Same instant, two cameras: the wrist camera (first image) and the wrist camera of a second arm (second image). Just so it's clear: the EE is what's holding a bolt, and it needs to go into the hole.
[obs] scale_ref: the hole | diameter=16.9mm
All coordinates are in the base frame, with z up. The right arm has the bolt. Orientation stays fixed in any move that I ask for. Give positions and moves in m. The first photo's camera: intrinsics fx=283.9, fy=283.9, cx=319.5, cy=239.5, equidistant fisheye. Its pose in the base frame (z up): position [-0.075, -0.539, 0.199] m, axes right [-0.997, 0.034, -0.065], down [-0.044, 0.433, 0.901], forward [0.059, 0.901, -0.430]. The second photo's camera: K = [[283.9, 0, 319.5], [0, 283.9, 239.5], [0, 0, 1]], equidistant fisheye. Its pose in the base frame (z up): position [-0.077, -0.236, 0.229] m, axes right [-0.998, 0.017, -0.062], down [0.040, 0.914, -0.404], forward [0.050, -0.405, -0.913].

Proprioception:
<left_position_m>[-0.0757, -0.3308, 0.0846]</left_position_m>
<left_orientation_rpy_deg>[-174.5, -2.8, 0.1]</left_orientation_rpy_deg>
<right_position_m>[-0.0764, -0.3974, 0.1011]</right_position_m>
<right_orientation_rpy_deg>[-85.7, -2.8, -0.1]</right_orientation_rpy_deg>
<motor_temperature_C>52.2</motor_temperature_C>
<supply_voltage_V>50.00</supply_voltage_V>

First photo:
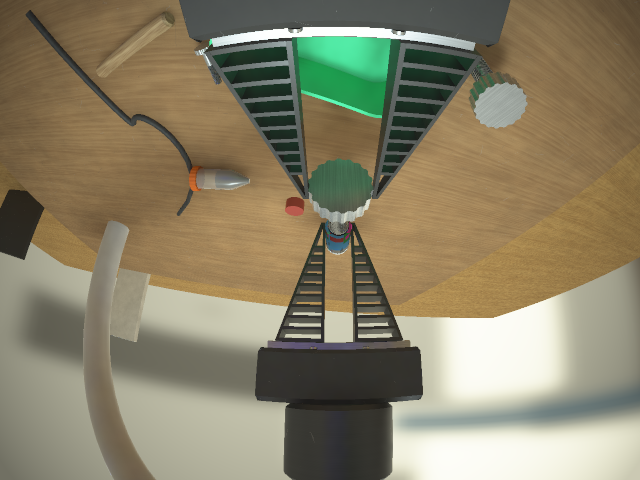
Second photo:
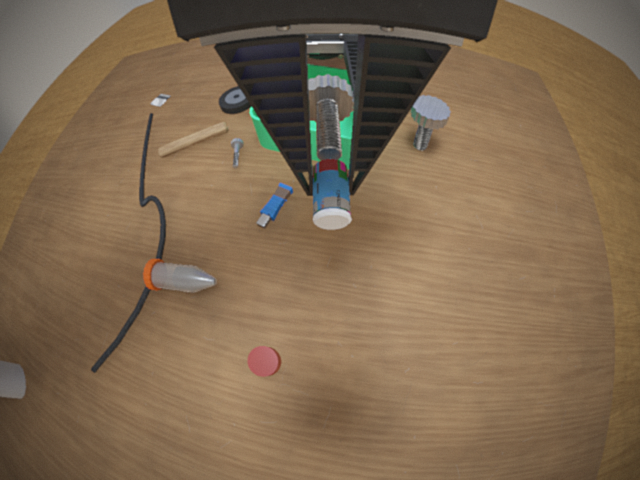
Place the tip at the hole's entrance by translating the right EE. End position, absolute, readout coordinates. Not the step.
[-0.0764, -0.3896, 0.0976]

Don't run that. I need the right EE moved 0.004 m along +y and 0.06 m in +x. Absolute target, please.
[-0.0164, -0.3934, 0.1011]
